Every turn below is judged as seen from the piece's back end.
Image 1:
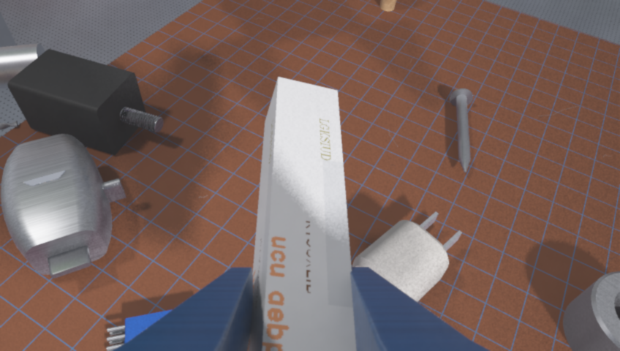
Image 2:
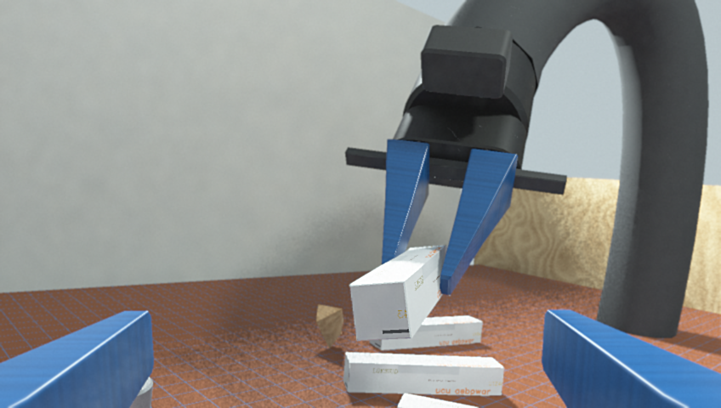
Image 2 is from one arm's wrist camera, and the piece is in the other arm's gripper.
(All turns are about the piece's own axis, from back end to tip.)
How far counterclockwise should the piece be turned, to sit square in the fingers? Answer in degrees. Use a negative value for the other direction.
15
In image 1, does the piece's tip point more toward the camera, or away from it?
Away
